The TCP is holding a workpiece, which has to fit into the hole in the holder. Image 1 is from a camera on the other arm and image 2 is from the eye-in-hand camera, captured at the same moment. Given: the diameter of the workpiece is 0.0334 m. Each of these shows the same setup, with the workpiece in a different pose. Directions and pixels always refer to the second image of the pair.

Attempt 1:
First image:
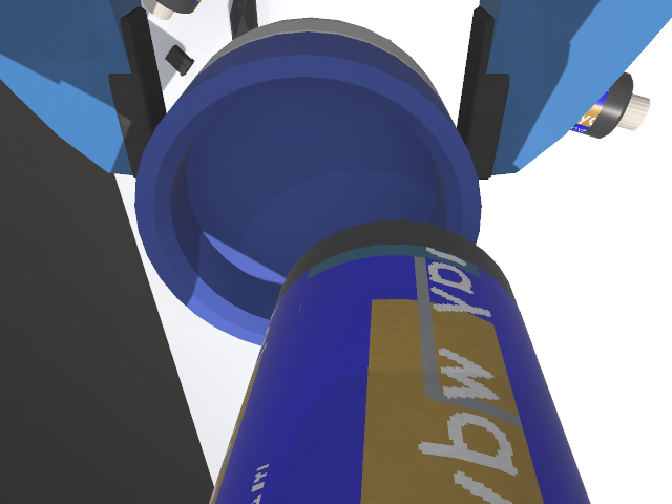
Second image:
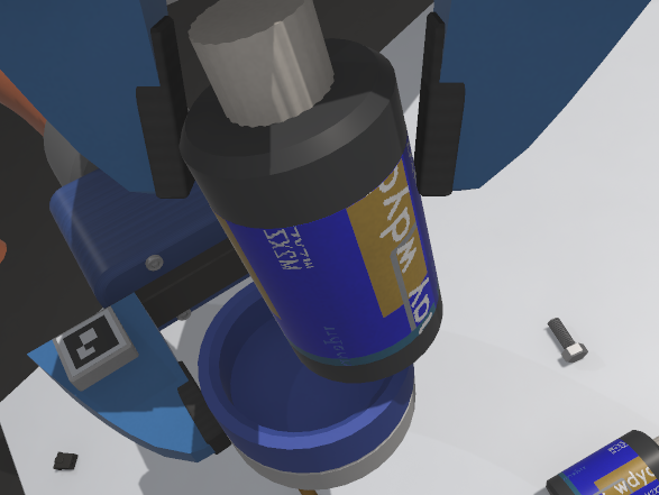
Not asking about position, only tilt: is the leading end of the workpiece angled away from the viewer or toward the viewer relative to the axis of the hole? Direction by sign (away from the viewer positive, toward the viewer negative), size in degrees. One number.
-2
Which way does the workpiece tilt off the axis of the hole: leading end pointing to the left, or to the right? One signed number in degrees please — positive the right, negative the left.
+7
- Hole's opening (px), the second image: (302, 344)

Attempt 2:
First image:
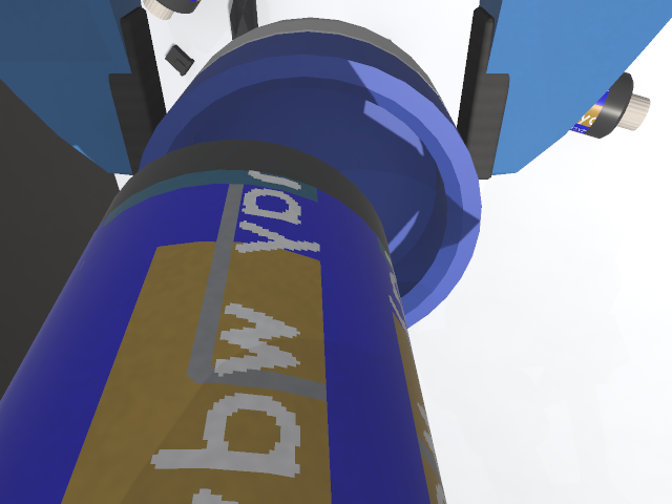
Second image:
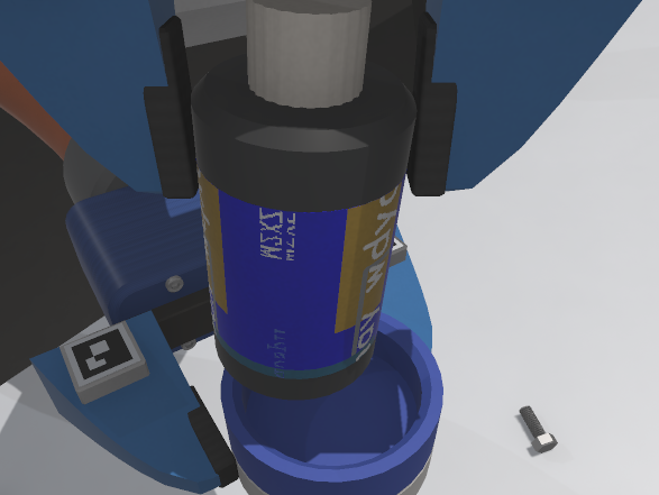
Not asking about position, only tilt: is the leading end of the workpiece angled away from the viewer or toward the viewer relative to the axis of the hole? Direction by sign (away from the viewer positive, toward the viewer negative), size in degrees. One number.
+1
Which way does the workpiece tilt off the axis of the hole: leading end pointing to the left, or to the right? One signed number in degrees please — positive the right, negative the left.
-4
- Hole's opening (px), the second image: (331, 378)

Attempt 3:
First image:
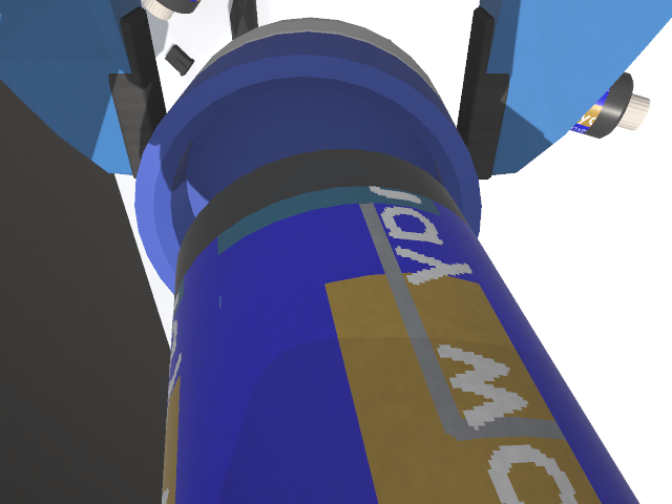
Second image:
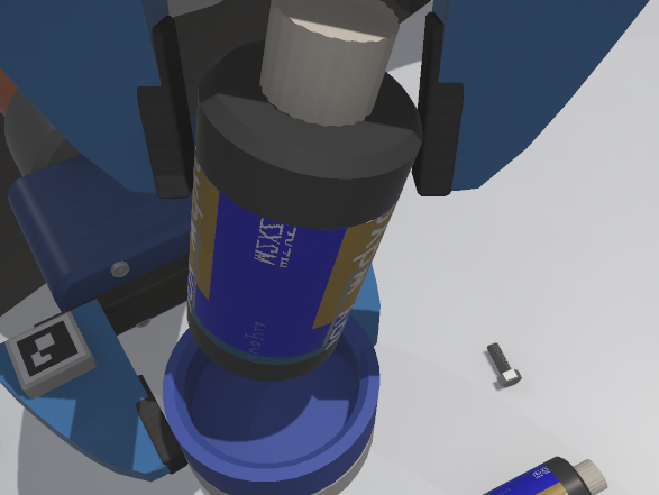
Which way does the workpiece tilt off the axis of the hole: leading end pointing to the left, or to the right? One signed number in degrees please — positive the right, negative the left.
-13
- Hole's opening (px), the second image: (271, 373)

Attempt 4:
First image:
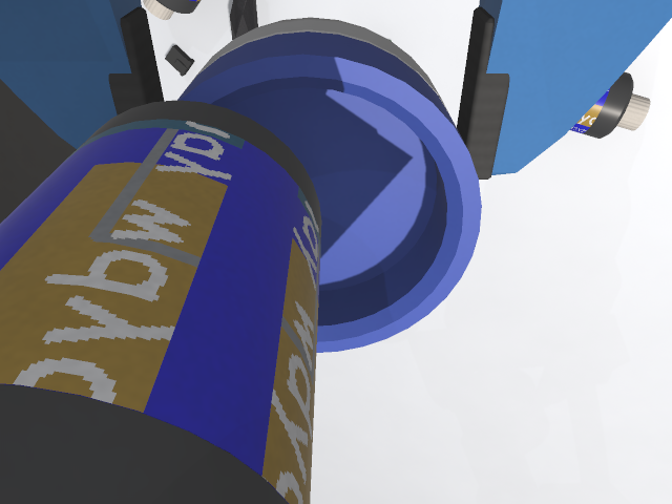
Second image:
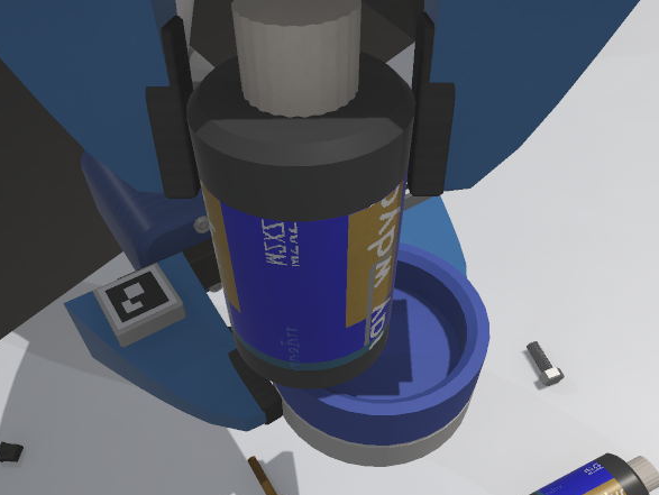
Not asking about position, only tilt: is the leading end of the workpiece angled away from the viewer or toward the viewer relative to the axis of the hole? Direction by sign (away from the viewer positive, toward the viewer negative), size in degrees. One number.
0
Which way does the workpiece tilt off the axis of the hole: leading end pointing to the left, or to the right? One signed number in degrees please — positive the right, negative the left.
0
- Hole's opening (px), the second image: (375, 315)
